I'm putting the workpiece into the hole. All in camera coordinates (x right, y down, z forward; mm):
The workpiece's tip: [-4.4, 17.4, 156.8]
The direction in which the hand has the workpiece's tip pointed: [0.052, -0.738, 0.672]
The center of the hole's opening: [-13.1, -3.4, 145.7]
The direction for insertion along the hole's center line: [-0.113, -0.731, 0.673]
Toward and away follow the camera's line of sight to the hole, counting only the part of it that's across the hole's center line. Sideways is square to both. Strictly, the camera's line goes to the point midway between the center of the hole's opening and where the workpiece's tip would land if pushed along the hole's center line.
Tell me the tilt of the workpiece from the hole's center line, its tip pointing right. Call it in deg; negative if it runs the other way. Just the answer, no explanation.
9
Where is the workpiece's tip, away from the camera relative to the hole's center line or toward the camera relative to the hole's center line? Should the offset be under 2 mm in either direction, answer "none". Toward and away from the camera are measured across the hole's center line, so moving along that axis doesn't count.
Away
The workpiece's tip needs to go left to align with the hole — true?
Yes
